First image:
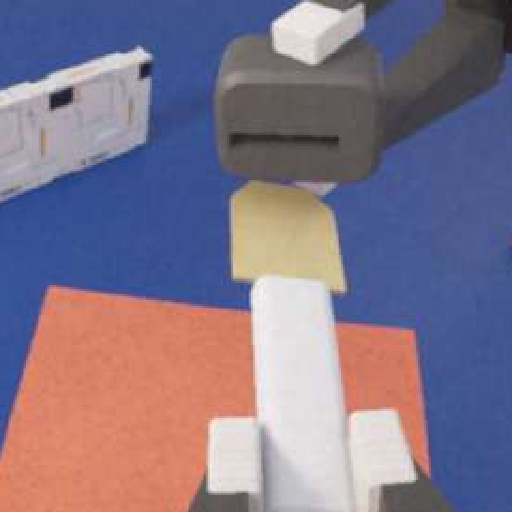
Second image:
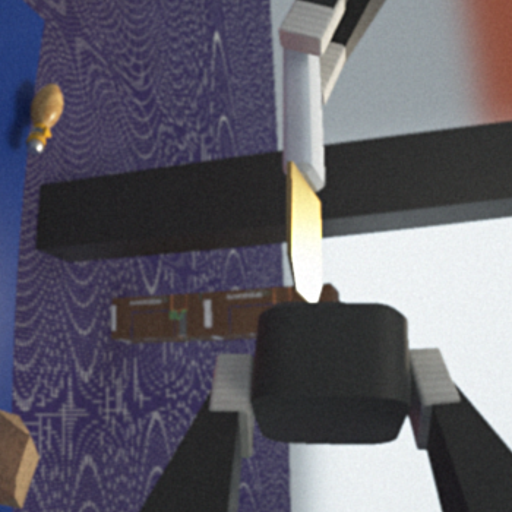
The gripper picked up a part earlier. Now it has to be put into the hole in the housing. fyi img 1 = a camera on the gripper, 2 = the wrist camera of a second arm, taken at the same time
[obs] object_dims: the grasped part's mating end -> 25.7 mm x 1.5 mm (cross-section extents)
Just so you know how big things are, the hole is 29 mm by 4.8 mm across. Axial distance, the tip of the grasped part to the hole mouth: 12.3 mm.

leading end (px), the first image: (279, 185)
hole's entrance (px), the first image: (283, 142)
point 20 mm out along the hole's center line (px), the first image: (278, 188)
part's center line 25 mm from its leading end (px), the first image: (287, 255)
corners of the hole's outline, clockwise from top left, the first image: (228, 133), (339, 136), (339, 151), (229, 148)
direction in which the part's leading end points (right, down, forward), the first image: [0.02, -0.64, 0.77]
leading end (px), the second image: (305, 298)
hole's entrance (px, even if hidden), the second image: (322, 341)
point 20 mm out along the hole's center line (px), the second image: (324, 272)
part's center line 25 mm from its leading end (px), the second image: (304, 213)
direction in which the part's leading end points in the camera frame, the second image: [-0.03, 0.88, -0.48]
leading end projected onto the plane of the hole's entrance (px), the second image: (302, 341)
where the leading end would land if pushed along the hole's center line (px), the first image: (282, 157)
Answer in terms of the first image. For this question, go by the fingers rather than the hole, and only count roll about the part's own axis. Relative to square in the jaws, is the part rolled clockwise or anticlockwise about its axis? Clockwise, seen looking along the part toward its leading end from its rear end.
clockwise
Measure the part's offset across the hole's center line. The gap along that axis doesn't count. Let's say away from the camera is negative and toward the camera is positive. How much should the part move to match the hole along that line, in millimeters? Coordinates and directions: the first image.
+4.9 mm
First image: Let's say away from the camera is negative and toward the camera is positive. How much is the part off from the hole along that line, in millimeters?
-4.9 mm
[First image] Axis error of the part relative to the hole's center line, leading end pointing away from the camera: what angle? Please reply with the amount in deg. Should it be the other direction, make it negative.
-2
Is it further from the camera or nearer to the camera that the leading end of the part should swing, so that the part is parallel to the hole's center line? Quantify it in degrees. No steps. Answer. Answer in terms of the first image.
further, 2°
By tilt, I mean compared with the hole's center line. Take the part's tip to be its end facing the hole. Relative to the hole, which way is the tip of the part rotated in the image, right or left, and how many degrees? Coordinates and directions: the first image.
Left, 8 degrees
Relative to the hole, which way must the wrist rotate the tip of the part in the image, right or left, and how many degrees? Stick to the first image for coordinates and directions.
Right, 8 degrees
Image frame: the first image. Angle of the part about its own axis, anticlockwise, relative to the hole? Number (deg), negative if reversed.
-15
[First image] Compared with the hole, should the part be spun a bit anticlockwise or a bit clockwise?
anticlockwise
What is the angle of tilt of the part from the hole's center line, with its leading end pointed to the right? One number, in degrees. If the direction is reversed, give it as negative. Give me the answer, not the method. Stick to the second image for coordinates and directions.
3
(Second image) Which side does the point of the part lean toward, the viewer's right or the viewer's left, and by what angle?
The viewer's right, 3°
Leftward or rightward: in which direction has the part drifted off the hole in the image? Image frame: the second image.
Leftward
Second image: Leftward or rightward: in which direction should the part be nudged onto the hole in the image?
Rightward
